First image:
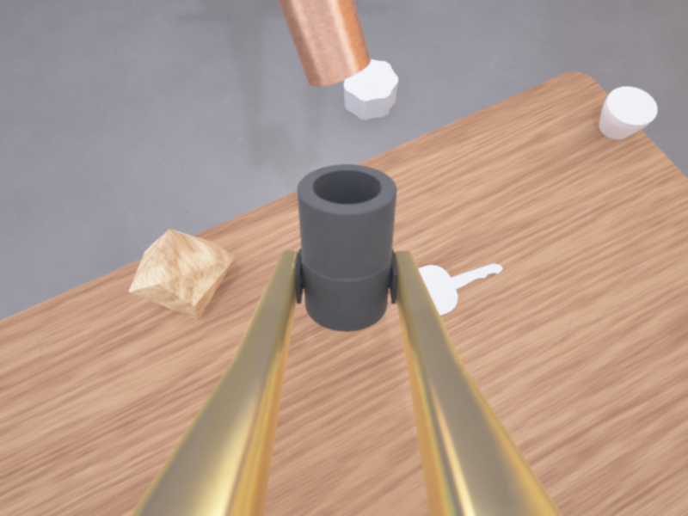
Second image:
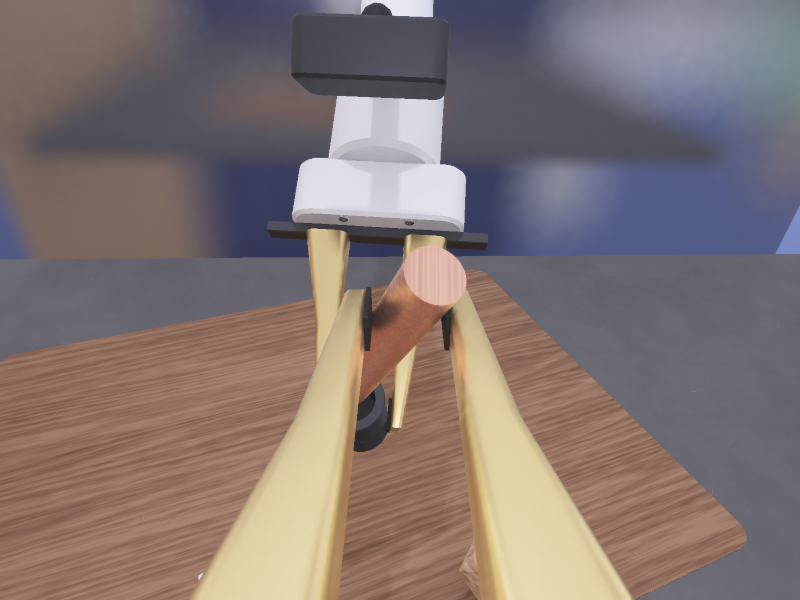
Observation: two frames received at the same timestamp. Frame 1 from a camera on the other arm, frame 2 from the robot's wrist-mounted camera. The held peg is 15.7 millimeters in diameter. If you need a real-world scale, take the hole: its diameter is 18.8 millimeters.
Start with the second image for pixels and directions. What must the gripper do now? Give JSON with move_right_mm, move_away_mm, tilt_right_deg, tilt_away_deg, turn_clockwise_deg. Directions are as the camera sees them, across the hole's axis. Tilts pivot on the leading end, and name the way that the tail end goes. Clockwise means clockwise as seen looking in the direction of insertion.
{"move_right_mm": -0.8, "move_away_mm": 3.1, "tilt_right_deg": -17, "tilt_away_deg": 7, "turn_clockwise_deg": 0}
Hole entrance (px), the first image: [347, 186]
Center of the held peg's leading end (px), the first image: [339, 71]
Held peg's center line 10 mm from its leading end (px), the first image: [325, 27]
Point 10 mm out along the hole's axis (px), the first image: [347, 152]
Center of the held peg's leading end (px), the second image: [350, 383]
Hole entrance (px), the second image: [353, 399]
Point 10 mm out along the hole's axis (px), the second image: [351, 392]
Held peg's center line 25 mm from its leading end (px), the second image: [367, 362]
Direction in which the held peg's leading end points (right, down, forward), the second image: [-0.30, 0.42, 0.86]
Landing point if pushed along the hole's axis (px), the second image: [357, 405]
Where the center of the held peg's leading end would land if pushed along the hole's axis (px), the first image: [339, 181]
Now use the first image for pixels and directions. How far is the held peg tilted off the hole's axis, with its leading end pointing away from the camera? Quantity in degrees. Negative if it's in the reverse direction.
1
